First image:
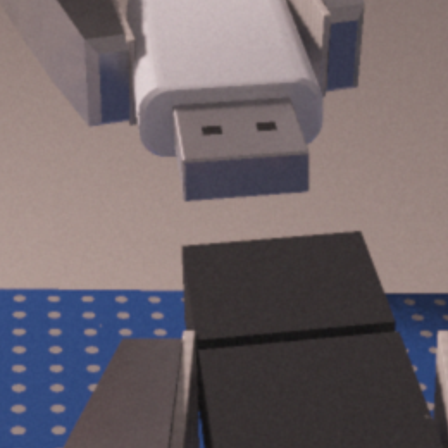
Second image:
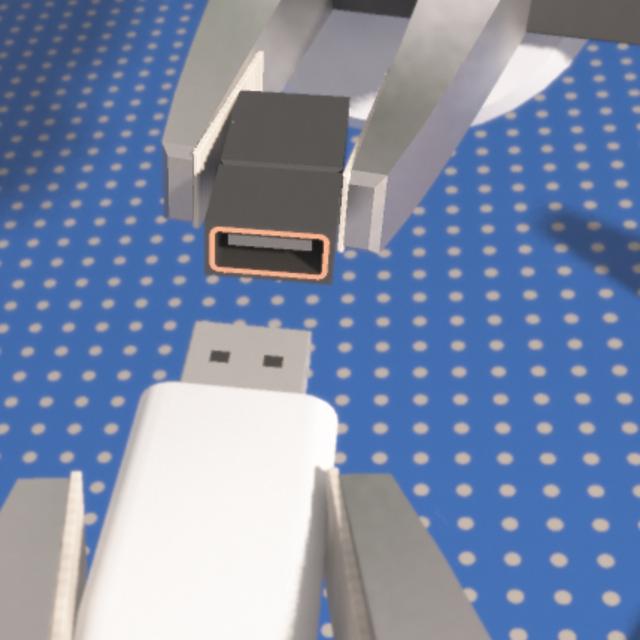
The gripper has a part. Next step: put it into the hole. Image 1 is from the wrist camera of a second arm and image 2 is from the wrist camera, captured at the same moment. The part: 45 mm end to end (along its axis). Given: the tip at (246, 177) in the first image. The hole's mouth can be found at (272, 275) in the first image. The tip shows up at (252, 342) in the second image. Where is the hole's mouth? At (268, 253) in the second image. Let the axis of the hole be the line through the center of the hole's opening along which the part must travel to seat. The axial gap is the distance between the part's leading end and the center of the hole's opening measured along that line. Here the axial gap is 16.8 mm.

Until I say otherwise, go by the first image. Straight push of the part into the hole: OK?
Yes. It's lined up and straight, so slide it straight in.
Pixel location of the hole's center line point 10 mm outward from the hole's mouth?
(256, 214)
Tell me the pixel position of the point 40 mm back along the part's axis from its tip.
(205, 14)
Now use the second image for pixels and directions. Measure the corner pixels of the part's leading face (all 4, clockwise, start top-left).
(195, 319), (311, 329), (309, 364), (195, 353)
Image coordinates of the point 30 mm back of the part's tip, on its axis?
(211, 558)
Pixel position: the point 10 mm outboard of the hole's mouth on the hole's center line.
(259, 303)
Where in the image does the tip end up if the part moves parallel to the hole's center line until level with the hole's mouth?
(268, 253)
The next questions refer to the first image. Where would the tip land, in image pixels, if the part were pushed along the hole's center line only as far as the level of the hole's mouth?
(272, 275)
